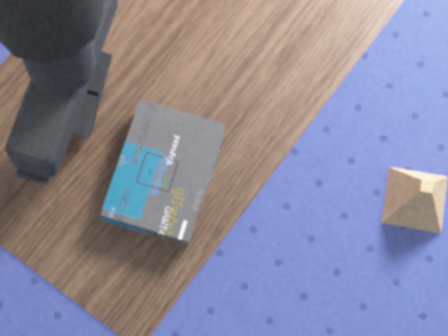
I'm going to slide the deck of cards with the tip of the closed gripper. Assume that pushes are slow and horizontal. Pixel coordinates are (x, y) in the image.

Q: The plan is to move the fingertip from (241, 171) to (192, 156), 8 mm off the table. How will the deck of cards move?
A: It slides, and turns counterclockwise by about 15° (seen from above).
